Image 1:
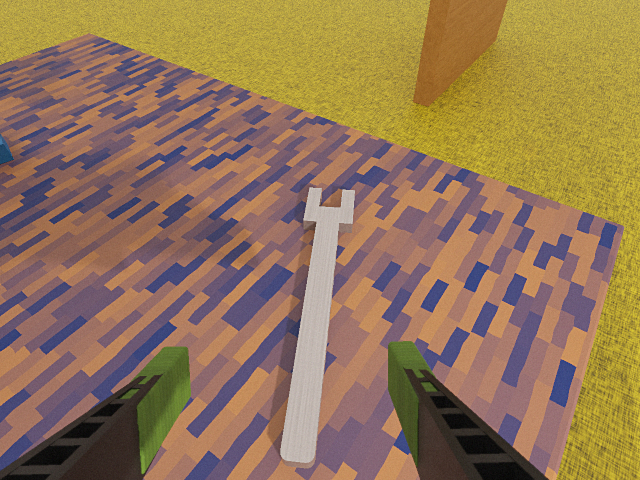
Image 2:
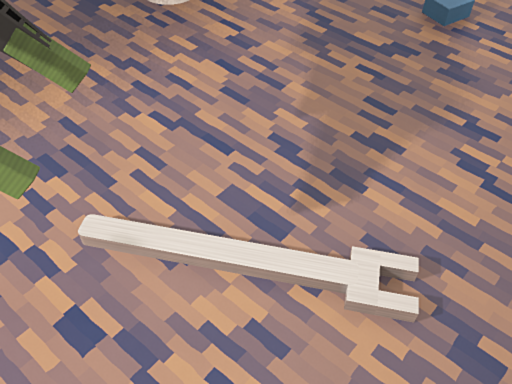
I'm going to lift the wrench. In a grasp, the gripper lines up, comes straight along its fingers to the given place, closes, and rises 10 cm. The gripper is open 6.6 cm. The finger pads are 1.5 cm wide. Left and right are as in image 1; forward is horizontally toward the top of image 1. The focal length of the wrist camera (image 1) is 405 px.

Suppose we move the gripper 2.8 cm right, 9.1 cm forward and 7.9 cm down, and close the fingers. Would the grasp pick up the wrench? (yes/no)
yes
